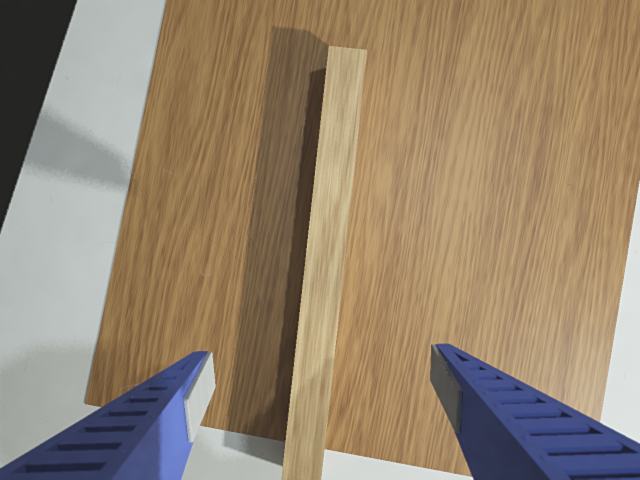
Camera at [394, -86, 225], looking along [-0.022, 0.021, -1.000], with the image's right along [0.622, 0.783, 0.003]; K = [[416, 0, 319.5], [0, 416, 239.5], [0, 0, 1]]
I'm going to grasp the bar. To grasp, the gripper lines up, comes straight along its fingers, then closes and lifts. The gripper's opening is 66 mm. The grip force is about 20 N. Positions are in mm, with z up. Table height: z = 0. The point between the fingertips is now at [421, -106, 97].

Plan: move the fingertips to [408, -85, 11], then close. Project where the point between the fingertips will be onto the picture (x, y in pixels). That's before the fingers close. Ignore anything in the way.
[336, 274]

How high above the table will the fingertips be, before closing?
11 mm

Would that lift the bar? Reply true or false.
true
